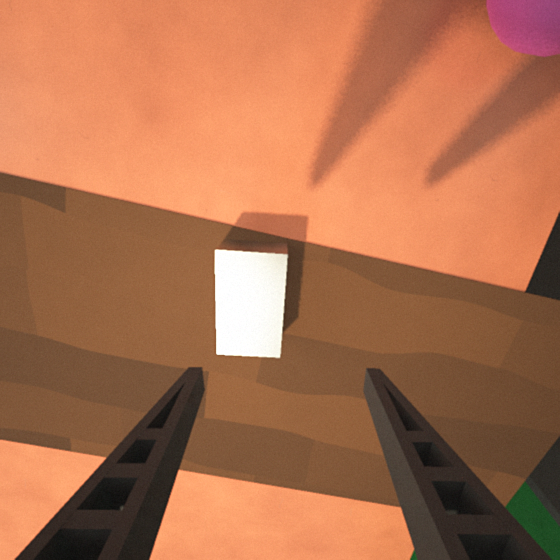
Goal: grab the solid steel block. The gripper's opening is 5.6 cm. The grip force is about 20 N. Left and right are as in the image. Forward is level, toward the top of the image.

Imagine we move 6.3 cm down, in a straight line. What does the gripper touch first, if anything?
Nothing

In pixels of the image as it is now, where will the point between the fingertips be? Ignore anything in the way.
(283, 301)

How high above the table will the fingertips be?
3.3 cm

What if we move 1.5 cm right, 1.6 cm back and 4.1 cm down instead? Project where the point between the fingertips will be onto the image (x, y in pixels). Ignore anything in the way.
(313, 350)

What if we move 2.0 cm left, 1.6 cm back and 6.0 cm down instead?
(247, 329)
